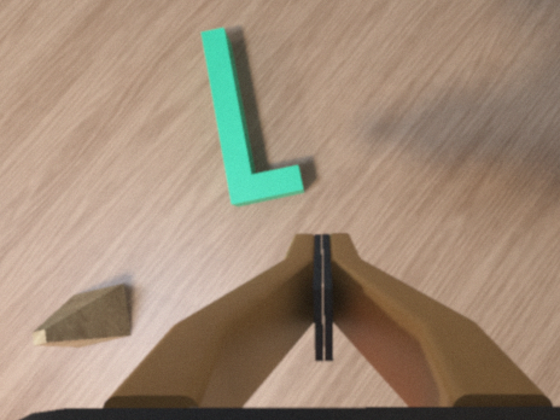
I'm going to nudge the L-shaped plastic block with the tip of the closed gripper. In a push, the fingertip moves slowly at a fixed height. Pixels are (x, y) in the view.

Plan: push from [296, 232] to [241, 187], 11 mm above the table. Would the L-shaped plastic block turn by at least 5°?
Yes
